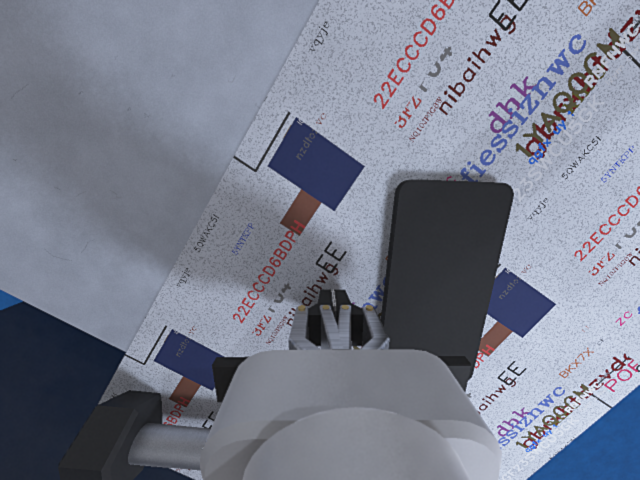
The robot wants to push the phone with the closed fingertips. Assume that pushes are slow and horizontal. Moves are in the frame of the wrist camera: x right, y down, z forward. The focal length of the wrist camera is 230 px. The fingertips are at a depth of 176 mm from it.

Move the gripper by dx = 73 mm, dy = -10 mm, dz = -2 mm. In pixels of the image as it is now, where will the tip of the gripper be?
(429, 290)

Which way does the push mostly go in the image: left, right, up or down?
right

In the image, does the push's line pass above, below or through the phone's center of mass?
Through it

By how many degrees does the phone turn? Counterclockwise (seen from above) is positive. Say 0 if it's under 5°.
0
